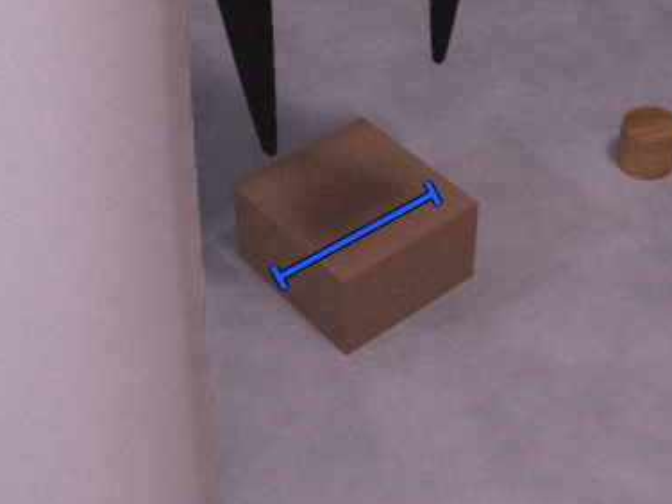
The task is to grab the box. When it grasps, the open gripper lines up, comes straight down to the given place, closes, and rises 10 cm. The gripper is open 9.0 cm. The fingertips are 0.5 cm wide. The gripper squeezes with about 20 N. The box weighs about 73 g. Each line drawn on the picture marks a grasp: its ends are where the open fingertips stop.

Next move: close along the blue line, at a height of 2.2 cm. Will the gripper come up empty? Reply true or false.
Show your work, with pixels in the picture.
Open fingertips: (279, 277) and (433, 193)
Way in: clear.
The fingers overlap it by 2.5 cm from their tips.
Width at the pads: 7.6 cm
Once gripped, the pads press on it head-on.
Weight: about 73 g
Center of mass: (354, 230), 0.3 cm horizontally from the middle of where it's gripped
The pads can hold that.
Answer: false
